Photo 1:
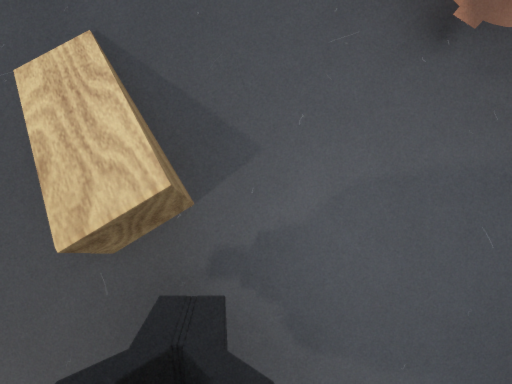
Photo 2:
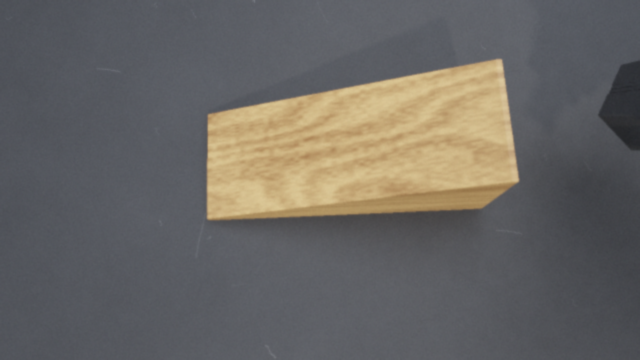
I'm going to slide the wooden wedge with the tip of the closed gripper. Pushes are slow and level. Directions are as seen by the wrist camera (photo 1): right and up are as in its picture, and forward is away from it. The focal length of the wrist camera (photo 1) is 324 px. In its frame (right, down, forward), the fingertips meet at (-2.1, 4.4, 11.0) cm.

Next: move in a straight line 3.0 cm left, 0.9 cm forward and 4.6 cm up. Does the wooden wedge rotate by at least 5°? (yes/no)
no

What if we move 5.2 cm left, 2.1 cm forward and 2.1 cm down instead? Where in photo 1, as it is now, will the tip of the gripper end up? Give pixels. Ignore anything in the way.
(75, 353)

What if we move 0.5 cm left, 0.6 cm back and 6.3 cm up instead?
(174, 134)
